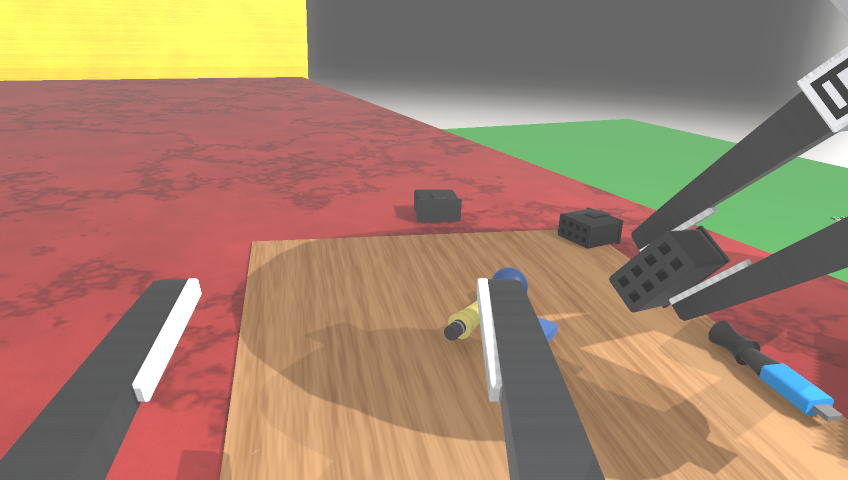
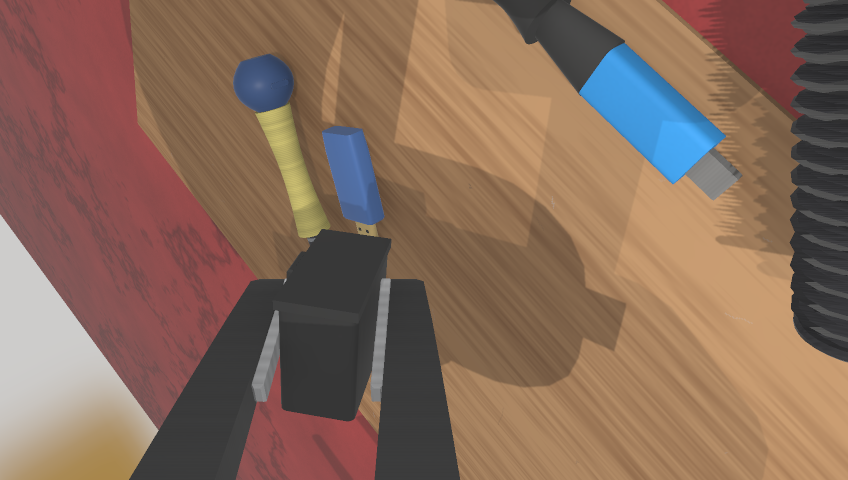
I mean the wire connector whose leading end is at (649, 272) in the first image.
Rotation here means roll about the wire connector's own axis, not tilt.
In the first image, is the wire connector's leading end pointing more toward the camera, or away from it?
Toward
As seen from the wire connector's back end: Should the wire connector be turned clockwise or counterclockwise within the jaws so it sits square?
Counterclockwise
